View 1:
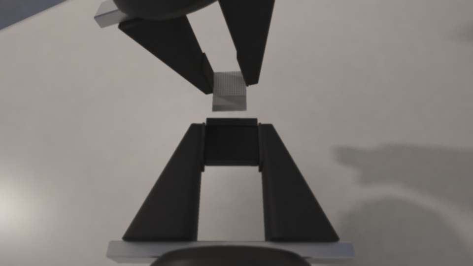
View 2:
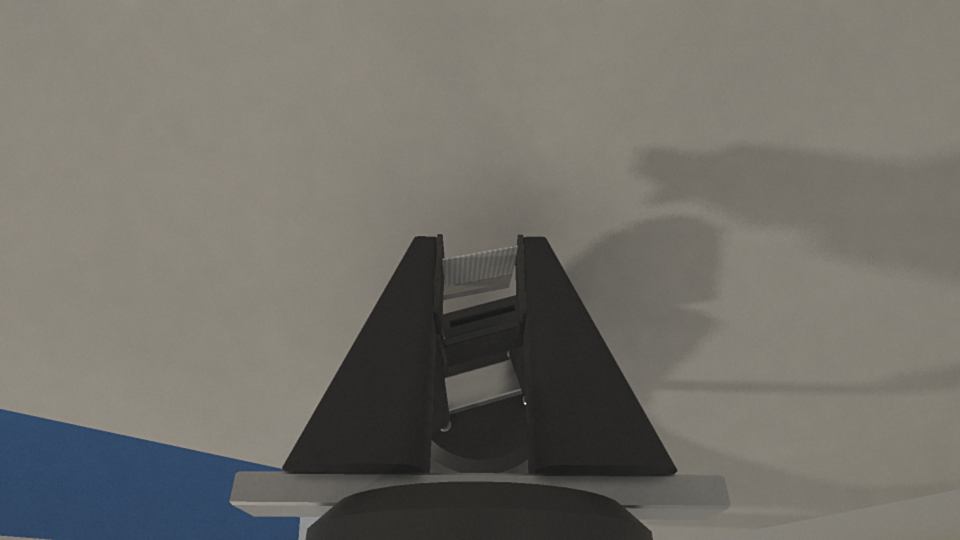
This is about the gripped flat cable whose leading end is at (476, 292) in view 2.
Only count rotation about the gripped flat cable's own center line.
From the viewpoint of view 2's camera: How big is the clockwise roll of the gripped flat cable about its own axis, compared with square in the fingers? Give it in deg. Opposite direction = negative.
-13

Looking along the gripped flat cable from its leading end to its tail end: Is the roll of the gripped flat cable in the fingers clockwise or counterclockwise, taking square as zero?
clockwise

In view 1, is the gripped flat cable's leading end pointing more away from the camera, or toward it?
toward

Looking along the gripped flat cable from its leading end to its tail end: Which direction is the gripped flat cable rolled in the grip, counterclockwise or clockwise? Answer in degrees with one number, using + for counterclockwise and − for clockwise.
-13

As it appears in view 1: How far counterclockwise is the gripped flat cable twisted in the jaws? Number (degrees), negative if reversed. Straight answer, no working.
-13
